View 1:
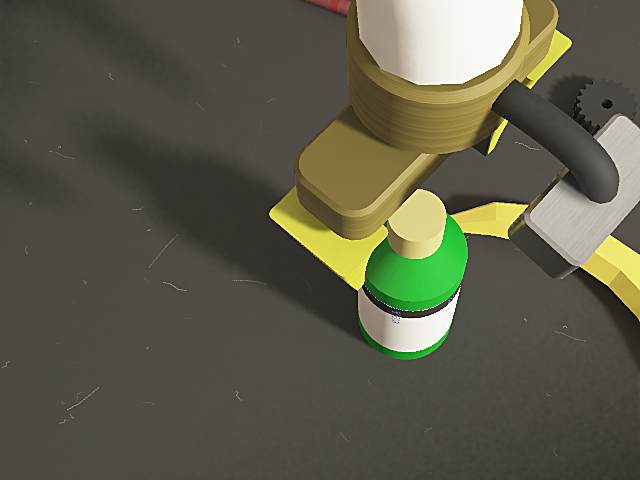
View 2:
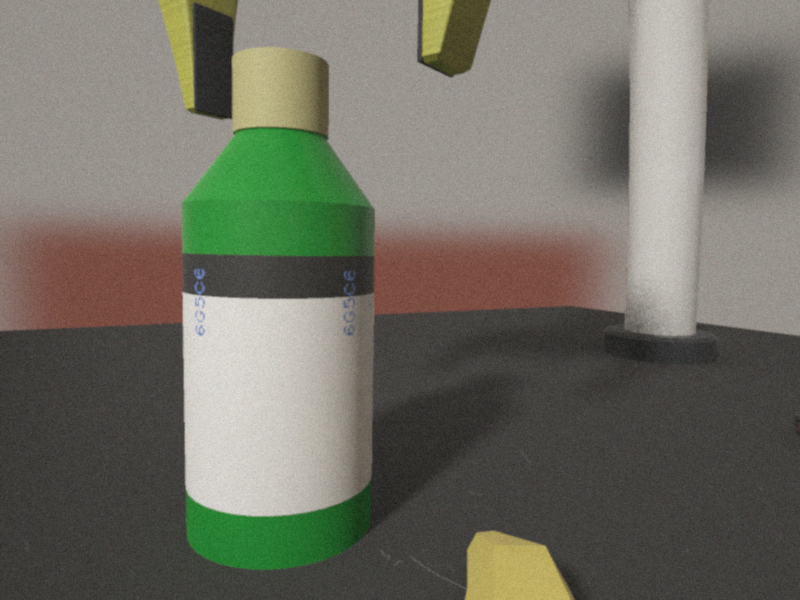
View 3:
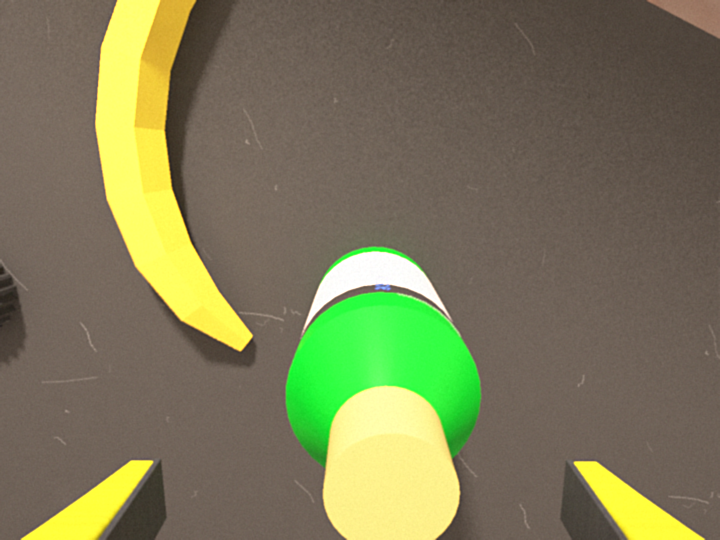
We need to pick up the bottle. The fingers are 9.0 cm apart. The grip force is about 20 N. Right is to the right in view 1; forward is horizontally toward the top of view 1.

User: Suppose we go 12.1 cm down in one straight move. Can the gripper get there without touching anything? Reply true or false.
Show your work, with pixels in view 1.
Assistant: Path of the gripper's tip: (415, 208) to (405, 296)
Height above the table: 13.1 cm to 1.0 cm
After 7.2 cm, the body of the gripper hits the bottle at (397, 235).
Answer: false
